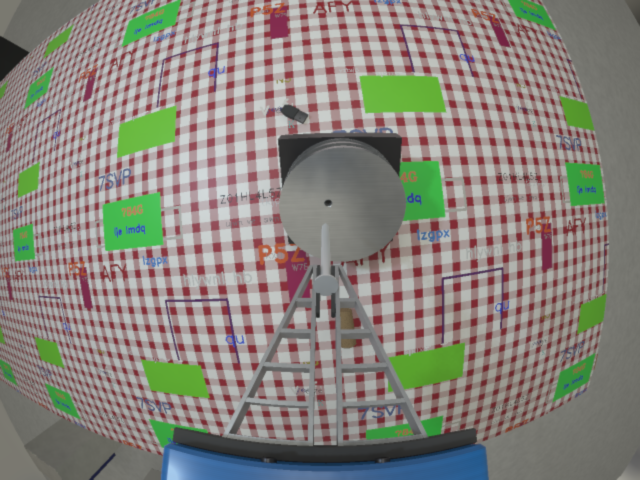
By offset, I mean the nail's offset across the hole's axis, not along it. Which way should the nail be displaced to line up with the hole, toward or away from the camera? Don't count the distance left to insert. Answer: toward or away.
toward
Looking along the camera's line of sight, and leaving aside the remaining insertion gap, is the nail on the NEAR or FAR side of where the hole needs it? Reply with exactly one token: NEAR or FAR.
FAR
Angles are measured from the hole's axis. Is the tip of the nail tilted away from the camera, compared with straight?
Yes
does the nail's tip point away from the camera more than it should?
yes
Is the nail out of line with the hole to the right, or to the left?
left
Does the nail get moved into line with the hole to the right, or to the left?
right
